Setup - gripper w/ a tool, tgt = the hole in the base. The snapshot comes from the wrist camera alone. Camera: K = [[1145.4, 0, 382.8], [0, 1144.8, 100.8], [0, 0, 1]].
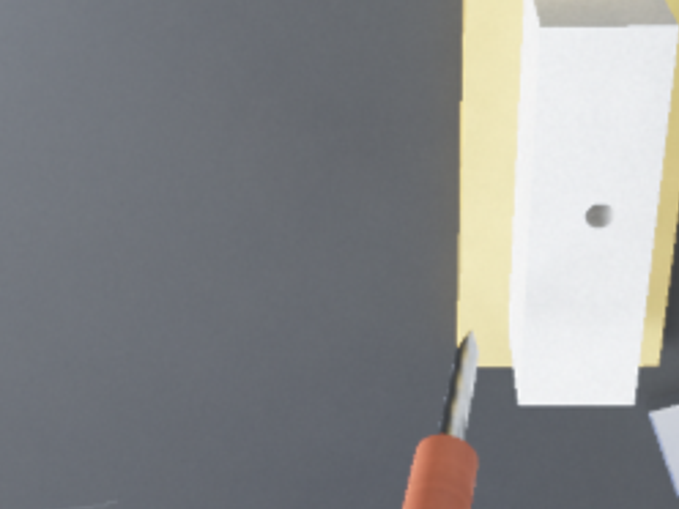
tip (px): (471, 330)
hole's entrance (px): (599, 216)
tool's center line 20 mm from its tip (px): (453, 421)
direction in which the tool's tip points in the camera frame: [0.19, -0.44, 0.88]
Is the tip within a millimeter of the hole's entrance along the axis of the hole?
no
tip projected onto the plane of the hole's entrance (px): (469, 309)
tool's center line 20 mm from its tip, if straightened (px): (480, 427)
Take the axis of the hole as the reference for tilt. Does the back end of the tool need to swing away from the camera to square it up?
Yes
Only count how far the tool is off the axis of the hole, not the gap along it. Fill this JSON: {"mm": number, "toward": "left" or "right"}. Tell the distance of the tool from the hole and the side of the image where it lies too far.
{"mm": 21.7, "toward": "left"}
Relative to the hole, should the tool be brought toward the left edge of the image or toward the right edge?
It should be brought toward the right edge.
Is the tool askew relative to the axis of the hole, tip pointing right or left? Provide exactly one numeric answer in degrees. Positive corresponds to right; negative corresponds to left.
9.8
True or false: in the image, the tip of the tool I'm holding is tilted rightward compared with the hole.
True
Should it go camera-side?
Yes.
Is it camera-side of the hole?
No.
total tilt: 10.6°
